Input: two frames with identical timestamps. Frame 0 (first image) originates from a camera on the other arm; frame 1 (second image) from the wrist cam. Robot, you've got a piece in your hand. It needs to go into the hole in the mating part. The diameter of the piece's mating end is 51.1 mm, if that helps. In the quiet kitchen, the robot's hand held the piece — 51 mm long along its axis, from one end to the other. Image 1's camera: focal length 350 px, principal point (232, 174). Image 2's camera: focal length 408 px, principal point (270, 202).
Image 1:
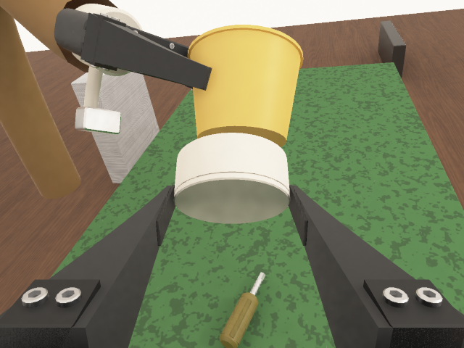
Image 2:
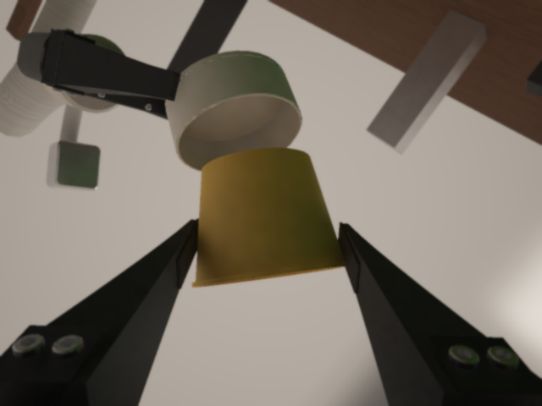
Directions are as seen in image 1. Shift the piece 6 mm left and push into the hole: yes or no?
No. Tilt the piece's tail end 2.9° left and 15.8° away from the camera, pivoting on its leading end. Then make that move, and slide it straight in.
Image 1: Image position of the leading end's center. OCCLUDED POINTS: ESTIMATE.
(241, 141)
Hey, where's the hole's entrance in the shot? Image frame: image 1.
(232, 163)
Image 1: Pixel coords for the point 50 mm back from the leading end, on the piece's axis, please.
(244, 62)
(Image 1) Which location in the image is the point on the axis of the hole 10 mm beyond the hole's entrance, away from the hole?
(232, 147)
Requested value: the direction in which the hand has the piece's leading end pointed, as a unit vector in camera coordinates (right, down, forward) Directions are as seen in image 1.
[-0.05, 0.98, -0.20]
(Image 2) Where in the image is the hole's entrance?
(240, 138)
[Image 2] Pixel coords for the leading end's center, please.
(256, 166)
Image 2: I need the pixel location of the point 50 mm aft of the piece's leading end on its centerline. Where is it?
(270, 274)
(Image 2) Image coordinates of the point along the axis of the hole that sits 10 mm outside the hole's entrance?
(246, 156)
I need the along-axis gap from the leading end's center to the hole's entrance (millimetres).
14 mm
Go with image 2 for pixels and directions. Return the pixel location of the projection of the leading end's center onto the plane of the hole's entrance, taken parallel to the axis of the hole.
(248, 142)
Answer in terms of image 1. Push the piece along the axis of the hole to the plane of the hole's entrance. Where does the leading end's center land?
(241, 162)
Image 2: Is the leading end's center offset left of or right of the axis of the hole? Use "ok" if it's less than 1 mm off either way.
Right
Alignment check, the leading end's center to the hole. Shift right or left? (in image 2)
Left
